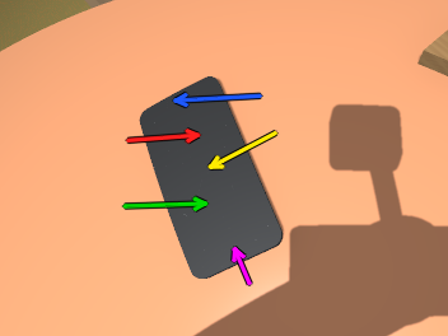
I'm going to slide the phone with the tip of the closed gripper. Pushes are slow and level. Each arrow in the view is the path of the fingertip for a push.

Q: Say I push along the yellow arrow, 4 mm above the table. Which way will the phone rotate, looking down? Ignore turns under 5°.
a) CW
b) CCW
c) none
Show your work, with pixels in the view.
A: The push goes from (275, 133) to (210, 166).
In the view, it goes mostly left.
The center of mass is at (203, 171).
The push's line passes through the center of mass.
Pushing left, through the center of mass, slides it with almost no turn.
Answer: c
